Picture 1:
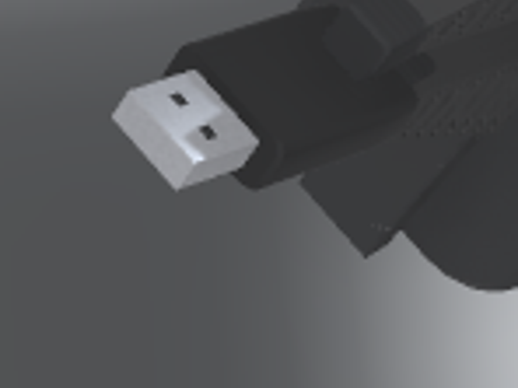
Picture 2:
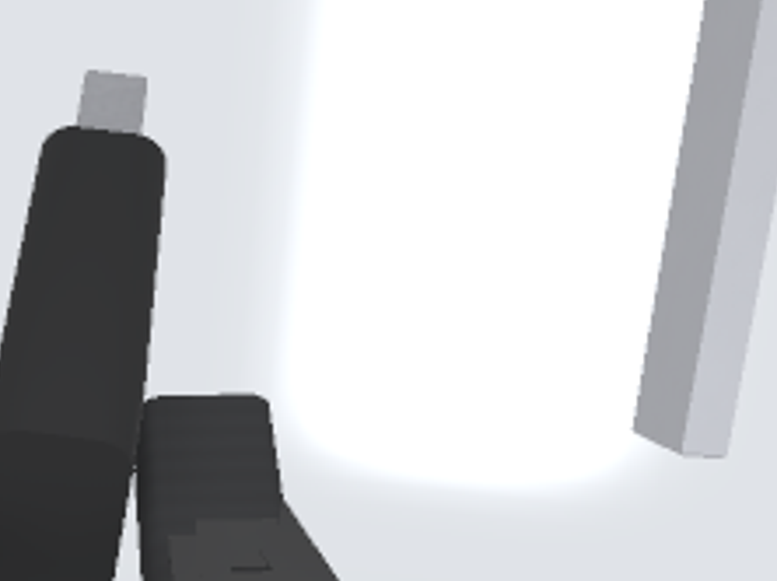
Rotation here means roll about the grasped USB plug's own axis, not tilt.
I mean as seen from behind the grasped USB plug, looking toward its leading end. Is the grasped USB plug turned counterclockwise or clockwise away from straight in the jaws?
Clockwise
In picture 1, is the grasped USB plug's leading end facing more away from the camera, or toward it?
Toward
